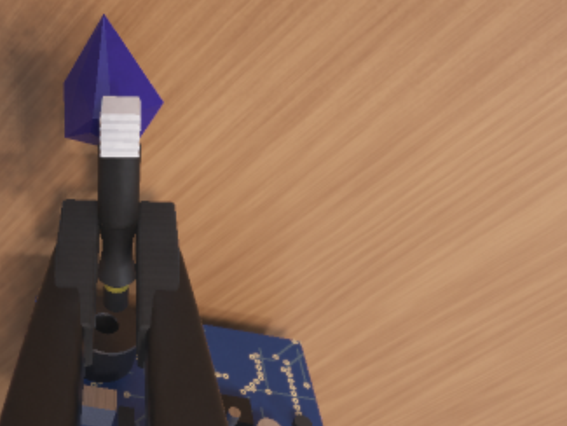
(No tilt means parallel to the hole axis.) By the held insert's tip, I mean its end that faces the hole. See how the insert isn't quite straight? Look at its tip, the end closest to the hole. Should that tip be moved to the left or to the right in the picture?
Left
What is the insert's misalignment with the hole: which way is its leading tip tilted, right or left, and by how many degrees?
Right, 10.7 degrees
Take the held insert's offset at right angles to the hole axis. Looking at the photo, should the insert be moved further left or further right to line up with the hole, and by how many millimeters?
Further left, 1 mm
